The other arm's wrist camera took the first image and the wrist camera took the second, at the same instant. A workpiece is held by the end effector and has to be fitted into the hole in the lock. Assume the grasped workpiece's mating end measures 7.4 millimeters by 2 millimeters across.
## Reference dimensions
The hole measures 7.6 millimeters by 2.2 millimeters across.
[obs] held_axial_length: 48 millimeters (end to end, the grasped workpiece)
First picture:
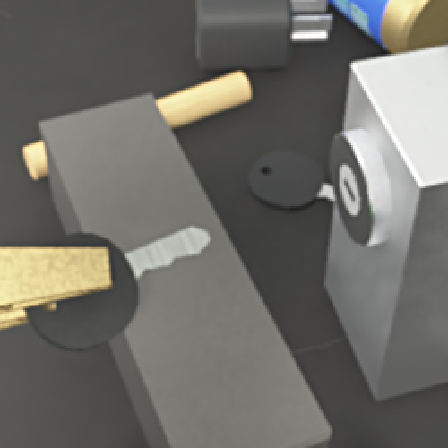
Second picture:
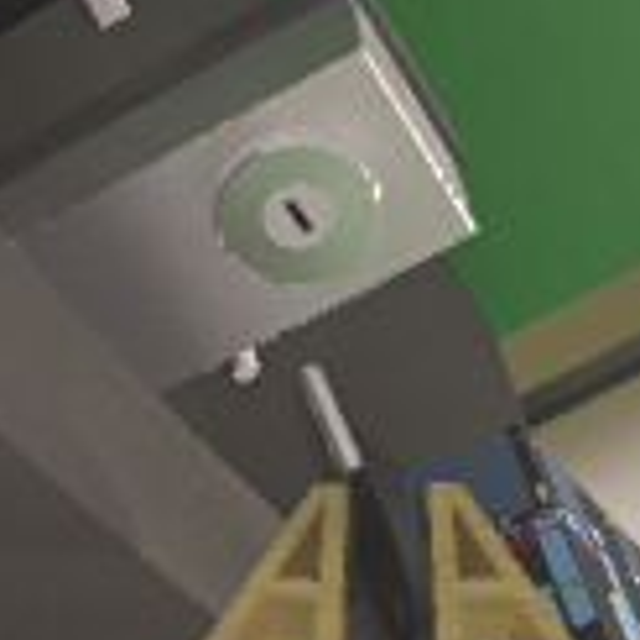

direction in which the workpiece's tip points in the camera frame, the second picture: [-0.36, -0.56, 0.75]
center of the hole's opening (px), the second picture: (298, 216)
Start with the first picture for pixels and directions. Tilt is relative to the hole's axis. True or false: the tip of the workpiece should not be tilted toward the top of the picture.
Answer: True
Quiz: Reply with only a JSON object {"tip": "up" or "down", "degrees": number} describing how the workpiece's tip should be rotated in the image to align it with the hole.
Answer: {"tip": "down", "degrees": 9.5}
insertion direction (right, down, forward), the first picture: [0.95, -0.19, 0.25]
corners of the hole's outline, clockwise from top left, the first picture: (344, 177), (355, 197), (354, 203), (343, 182)
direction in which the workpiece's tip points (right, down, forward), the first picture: [0.79, -0.31, 0.52]
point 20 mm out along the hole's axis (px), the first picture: (276, 205)
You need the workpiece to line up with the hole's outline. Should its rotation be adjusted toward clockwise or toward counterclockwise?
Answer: It should be adjusted toward counterclockwise.
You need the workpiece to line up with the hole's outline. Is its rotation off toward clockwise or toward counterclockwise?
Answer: It's off toward clockwise.
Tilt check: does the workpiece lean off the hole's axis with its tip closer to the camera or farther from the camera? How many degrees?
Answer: 17.0° farther
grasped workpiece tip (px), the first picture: (207, 236)
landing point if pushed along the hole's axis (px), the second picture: (293, 234)
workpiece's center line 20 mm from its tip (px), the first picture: (137, 266)
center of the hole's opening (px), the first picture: (349, 190)
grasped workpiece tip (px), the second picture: (306, 370)
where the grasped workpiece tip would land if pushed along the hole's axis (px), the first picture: (352, 204)
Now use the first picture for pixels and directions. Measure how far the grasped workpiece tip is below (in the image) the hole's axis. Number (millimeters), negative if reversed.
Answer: 3.9
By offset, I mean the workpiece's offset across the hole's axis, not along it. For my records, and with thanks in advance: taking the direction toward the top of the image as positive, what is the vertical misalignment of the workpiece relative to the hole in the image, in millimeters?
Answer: -3.9 mm
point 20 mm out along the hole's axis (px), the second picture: (305, 280)
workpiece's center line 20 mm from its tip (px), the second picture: (351, 473)
